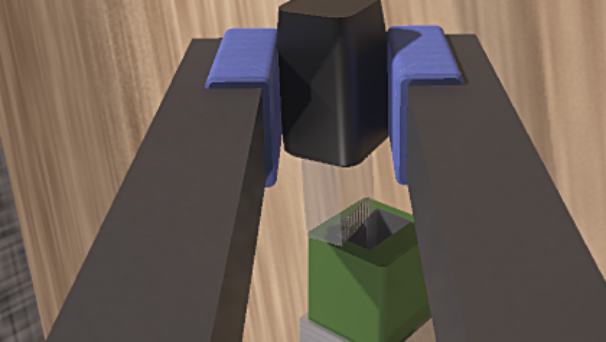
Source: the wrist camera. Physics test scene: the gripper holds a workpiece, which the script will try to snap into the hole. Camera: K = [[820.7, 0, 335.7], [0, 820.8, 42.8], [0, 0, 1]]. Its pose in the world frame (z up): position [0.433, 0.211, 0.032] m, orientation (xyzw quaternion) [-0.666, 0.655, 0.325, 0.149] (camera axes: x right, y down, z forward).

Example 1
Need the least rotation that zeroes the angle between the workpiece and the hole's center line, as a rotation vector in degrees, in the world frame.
[0, 4, -1]

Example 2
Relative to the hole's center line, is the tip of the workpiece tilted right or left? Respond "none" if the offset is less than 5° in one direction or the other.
none

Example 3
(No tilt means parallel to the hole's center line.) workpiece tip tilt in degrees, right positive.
3

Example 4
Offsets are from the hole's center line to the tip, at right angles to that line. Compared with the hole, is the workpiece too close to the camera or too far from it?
Too close

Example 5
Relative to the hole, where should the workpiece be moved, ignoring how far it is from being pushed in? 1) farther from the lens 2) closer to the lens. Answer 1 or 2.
1

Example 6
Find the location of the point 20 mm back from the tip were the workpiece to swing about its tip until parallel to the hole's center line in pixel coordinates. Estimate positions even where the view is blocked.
(343, 113)

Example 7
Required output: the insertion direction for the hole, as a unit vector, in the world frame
[-0.99, 0.10, 0.00]

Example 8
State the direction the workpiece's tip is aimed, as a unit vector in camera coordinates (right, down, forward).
[0.05, 0.94, 0.34]

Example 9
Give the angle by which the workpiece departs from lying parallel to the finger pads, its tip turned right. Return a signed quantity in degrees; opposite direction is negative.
+2

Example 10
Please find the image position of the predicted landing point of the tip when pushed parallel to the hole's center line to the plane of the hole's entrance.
(341, 240)

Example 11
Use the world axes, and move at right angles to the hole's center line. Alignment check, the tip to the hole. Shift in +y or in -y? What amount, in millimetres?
1.9 mm -y

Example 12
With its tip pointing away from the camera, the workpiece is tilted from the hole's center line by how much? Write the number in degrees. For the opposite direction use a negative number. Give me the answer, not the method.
+2

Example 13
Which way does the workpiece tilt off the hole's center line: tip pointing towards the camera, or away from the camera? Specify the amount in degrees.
2° away

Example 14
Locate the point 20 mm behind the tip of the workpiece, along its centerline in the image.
(335, 115)

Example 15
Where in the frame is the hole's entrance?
(373, 228)

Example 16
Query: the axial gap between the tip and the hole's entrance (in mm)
3.0

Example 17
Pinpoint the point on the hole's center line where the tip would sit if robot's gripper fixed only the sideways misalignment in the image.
(374, 212)

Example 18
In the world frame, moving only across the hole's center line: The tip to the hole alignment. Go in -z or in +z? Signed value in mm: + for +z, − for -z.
-6.7

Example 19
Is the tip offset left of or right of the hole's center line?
left

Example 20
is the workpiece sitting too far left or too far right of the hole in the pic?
too far left

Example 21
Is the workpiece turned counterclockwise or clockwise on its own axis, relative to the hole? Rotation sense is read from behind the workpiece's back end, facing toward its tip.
counterclockwise

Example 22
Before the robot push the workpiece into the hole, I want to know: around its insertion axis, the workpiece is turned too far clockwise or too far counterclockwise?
Too far counterclockwise

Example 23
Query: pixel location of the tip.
(341, 224)
